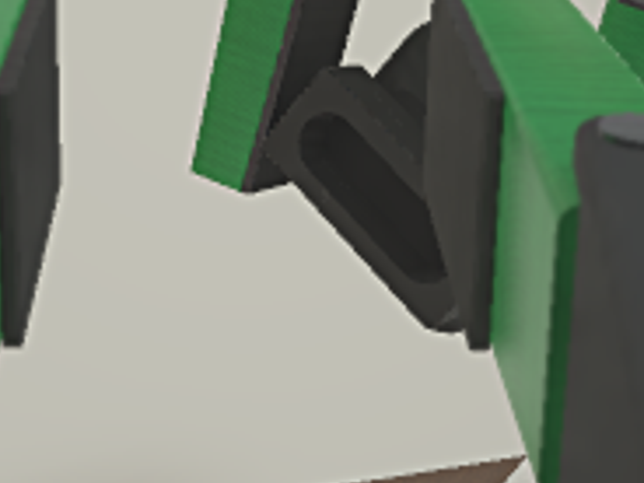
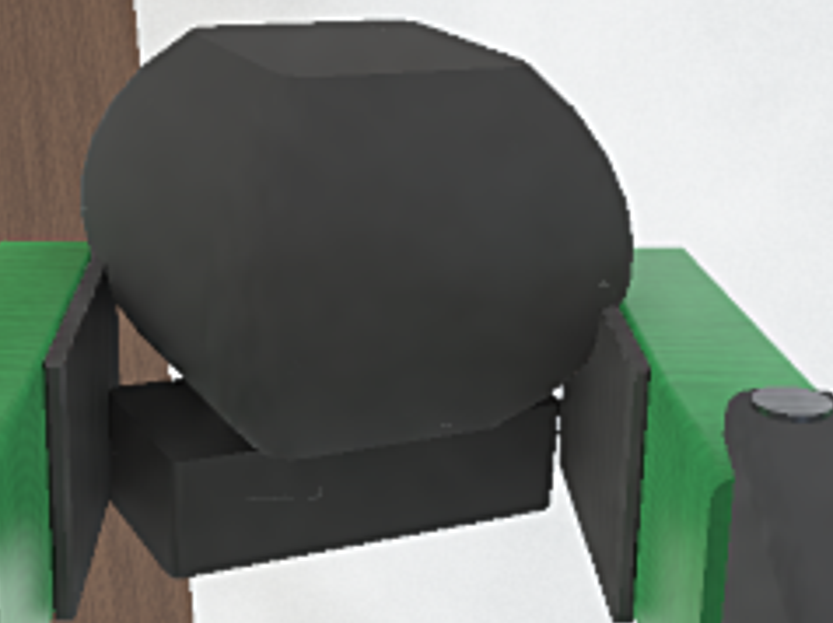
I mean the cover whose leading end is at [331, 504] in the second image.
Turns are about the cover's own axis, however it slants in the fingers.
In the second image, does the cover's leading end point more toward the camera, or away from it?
away

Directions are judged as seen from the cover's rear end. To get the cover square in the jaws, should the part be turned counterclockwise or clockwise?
clockwise
